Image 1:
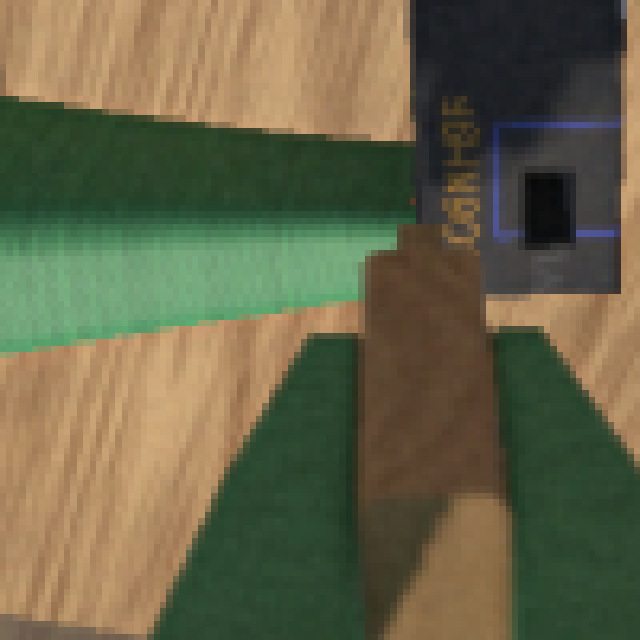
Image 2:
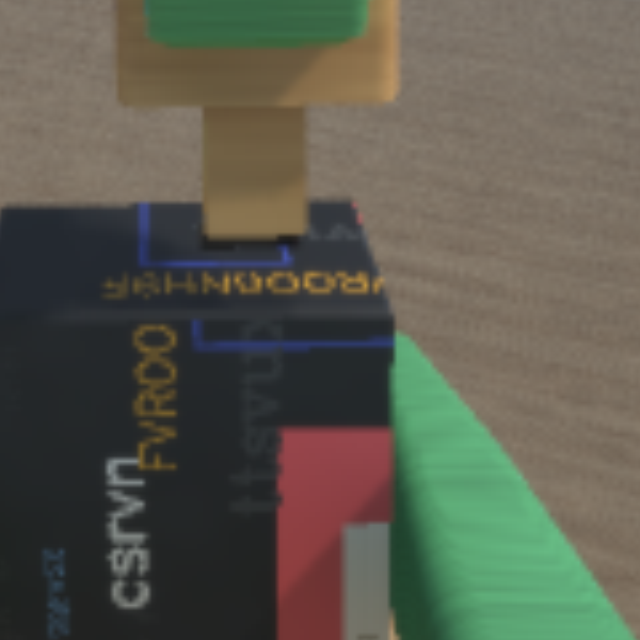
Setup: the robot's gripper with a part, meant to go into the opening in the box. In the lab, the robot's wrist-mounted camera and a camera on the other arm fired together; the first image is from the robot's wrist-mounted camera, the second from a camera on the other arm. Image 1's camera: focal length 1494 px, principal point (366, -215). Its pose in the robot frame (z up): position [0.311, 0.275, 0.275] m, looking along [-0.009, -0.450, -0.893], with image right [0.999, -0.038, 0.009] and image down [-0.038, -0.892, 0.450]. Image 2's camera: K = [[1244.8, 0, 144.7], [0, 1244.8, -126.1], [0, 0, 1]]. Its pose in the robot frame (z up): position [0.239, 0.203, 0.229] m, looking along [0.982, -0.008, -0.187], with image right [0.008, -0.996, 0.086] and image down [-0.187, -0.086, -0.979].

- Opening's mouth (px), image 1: (548, 209)
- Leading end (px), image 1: (420, 258)
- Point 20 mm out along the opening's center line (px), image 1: (582, 399)
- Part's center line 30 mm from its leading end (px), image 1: (436, 612)
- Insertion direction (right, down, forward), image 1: [0.01, -0.35, 0.94]
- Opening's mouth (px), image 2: (248, 234)
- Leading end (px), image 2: (253, 224)
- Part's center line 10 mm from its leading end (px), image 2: (252, 75)
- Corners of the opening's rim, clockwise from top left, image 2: (198, 222), (294, 220), (300, 247), (200, 249)
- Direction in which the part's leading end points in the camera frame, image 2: [0.02, 0.98, 0.20]
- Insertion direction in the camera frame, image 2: [0.02, 0.98, 0.20]
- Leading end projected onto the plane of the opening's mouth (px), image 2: (254, 309)
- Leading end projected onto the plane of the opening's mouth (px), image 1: (418, 208)
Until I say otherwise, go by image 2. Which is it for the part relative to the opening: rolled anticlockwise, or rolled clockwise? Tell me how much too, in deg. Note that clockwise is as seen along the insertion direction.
0 degrees
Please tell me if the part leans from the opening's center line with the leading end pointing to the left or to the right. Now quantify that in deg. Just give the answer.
0 degrees
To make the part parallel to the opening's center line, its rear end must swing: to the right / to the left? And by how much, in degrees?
0 degrees
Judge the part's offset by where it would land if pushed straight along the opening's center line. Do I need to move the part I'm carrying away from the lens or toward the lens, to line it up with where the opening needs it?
I need to move it away from the lens.
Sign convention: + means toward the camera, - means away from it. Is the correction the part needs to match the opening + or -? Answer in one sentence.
The correction is -.
